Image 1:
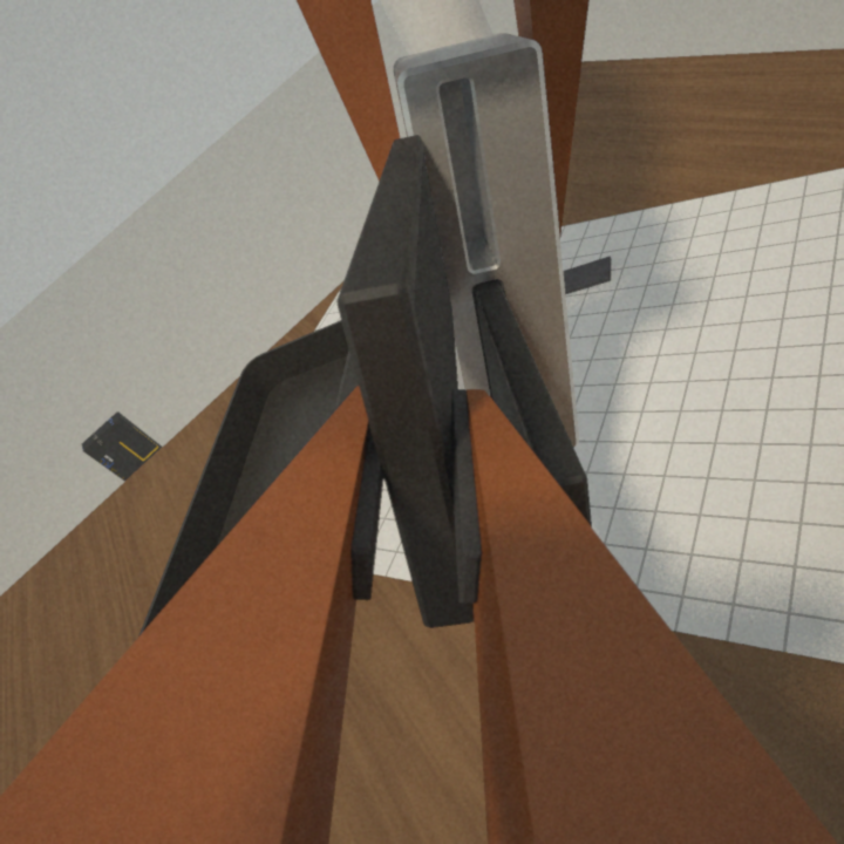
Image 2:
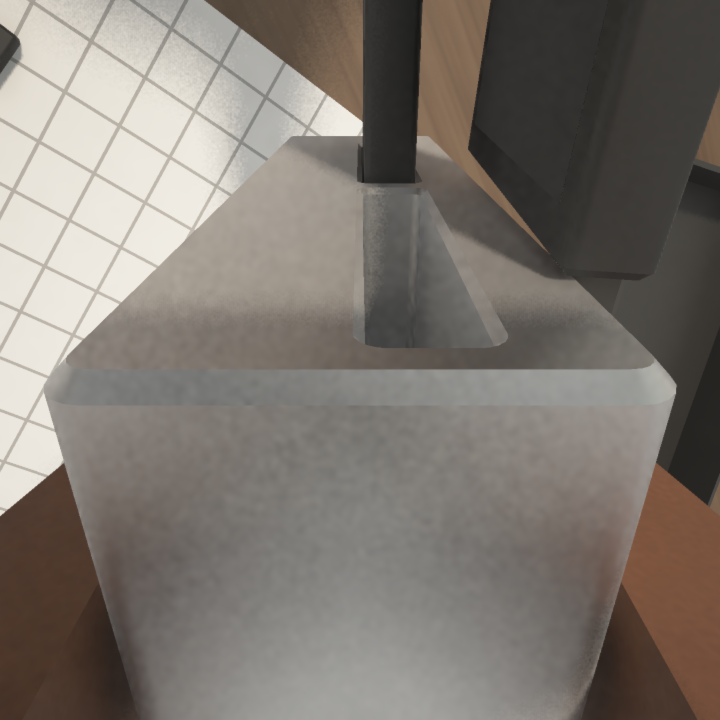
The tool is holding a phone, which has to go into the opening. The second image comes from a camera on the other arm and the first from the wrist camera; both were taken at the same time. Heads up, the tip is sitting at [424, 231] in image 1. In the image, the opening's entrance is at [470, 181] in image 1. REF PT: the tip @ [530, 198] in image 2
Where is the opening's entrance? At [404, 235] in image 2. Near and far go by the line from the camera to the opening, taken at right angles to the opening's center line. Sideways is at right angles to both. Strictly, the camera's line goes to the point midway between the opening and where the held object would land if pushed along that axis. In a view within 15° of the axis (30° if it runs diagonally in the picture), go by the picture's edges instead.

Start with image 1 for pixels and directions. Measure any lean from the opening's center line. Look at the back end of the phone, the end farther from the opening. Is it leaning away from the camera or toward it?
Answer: Toward it
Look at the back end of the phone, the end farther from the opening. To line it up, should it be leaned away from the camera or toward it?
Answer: Away
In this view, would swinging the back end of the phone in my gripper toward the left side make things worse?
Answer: Yes
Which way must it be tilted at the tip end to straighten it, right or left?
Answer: left
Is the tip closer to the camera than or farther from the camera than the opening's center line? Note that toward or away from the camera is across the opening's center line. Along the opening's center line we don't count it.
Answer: Farther
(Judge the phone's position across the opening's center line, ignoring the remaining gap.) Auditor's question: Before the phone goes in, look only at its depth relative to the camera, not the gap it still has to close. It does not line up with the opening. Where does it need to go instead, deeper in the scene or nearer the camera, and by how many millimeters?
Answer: Nearer the camera, 8 mm
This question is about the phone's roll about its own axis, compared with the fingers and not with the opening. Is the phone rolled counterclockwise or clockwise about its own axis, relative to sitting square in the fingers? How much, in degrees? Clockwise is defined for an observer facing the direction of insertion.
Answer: 12 degrees counterclockwise
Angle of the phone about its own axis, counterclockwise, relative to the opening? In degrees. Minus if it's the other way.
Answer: -1
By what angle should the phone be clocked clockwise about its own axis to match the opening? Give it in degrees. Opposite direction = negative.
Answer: -1
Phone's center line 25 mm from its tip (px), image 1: [423, 255]
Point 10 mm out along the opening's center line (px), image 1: [475, 190]
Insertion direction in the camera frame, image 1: [-0.07, -0.54, 0.84]
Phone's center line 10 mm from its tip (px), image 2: [549, 108]
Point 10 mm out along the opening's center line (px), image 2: [407, 134]
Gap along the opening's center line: 2 mm
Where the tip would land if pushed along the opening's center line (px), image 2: [528, 213]
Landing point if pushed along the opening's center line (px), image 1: [423, 229]
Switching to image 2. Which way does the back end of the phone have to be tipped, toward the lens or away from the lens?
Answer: Away from the lens
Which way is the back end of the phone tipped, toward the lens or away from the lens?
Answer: Toward the lens
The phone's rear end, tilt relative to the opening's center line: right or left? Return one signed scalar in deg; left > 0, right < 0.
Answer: -4
